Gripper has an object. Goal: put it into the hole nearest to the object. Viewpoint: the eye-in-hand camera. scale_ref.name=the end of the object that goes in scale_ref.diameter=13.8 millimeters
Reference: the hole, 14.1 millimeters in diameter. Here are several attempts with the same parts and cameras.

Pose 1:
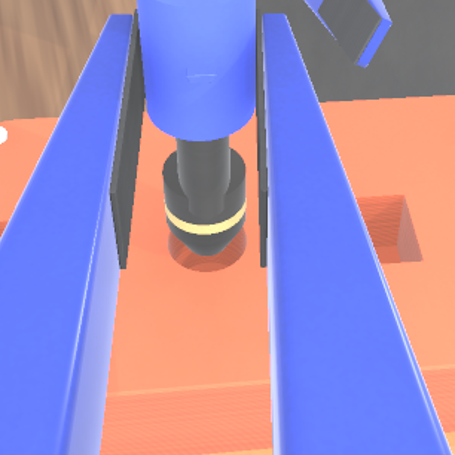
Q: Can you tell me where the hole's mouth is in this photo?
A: (207, 240)

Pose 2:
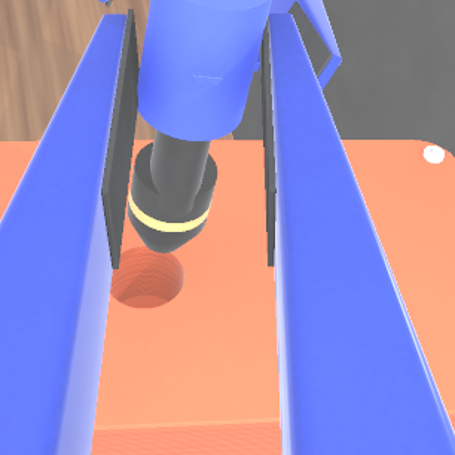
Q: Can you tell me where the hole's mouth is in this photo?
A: (145, 276)
